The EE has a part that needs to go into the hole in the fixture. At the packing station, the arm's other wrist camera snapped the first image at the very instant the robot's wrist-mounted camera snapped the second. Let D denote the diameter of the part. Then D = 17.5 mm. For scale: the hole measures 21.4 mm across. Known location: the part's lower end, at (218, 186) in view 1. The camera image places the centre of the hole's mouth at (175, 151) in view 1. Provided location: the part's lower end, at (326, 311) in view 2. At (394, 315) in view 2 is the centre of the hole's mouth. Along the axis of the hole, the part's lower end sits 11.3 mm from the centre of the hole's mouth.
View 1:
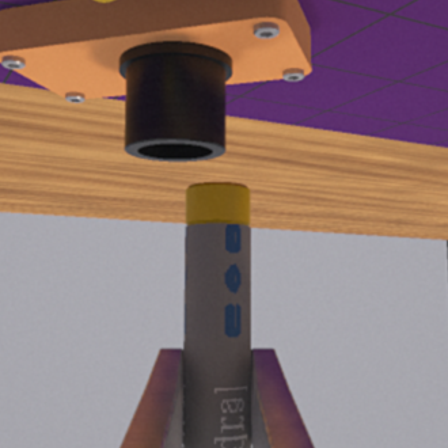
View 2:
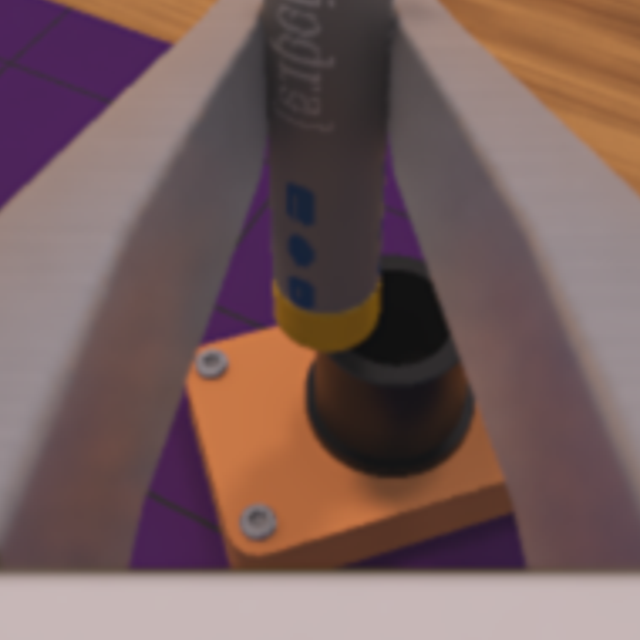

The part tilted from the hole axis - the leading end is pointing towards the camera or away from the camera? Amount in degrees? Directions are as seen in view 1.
0 degrees

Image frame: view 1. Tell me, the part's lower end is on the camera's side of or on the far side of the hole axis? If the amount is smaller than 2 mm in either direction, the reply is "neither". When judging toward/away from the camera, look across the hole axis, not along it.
Camera's side

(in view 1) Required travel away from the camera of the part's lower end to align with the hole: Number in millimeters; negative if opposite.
8.1

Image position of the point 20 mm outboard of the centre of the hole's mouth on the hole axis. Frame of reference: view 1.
(174, 222)

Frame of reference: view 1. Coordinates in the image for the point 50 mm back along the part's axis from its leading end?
(217, 379)

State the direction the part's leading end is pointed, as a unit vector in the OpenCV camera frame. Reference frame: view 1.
[0.00, -0.99, 0.16]

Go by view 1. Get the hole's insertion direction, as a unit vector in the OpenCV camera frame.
[0.00, -0.99, 0.16]

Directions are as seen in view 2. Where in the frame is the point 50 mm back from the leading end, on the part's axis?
(327, 91)

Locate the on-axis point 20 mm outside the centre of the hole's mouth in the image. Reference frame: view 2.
(398, 242)

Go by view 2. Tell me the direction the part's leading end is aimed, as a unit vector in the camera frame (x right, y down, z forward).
[0.00, 0.77, 0.64]

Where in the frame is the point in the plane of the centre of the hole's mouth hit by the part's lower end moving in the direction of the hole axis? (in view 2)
(326, 351)

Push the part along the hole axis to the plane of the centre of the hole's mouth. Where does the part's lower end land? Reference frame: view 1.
(218, 145)

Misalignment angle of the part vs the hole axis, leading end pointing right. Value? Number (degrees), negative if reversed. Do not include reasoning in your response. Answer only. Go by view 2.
0

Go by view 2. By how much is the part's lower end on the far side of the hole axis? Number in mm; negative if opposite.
-8.2
